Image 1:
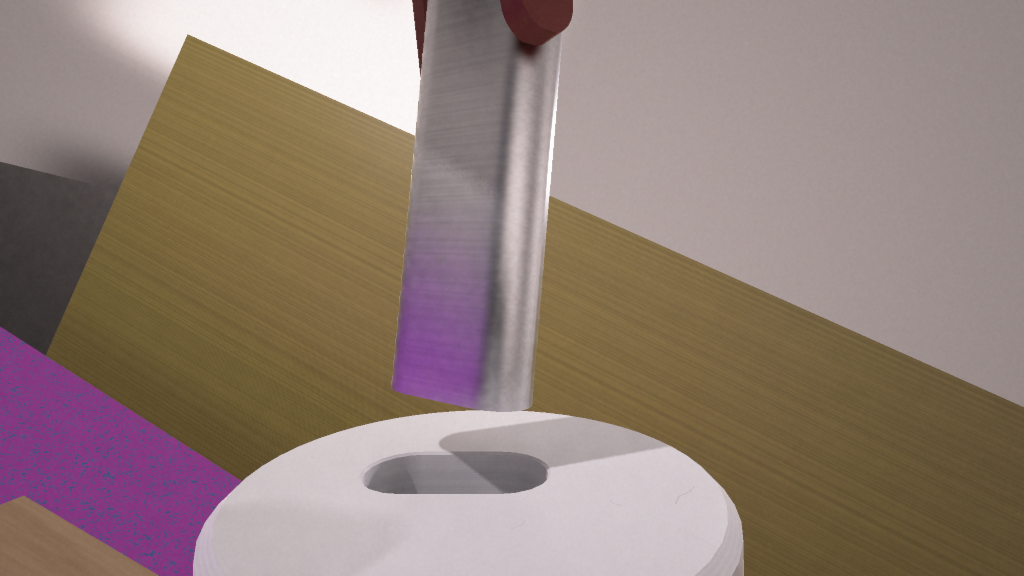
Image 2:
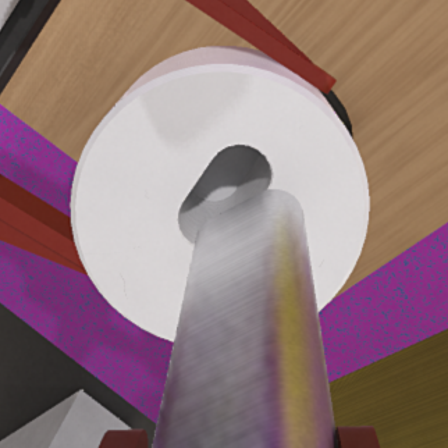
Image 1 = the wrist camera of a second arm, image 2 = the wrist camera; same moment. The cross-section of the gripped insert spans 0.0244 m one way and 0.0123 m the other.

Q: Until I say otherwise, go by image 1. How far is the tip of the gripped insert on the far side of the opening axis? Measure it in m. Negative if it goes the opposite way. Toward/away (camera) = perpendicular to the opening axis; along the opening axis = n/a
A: +0.0062

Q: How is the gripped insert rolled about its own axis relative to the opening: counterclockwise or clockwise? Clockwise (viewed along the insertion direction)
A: Clockwise

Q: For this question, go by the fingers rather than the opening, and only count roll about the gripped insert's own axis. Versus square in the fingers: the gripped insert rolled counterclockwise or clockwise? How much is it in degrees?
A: Counterclockwise, 28°

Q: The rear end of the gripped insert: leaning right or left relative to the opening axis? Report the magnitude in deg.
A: Right, 5°

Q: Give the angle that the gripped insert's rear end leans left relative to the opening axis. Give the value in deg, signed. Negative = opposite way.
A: -5

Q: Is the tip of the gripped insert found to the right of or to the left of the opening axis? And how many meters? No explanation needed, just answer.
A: Right, 0.0004 m

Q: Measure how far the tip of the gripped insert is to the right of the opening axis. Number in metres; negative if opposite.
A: +0.0004
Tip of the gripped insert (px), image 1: (459, 394)
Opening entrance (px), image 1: (456, 470)
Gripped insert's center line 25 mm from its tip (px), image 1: (473, 240)
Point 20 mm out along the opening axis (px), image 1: (457, 332)
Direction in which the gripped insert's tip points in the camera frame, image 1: [-0.08, 1.00, -0.04]
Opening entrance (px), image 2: (224, 197)
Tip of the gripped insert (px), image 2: (249, 229)
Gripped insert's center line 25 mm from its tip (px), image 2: (246, 304)
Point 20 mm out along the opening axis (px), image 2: (222, 238)
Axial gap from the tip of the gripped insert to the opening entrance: 0.0096 m
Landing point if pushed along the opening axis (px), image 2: (248, 210)
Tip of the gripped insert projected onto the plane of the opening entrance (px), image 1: (459, 454)

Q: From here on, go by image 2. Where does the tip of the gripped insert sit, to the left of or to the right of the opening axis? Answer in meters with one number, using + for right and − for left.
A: +0.0053

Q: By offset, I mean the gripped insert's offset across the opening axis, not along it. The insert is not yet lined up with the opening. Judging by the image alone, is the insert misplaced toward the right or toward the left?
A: Toward the right
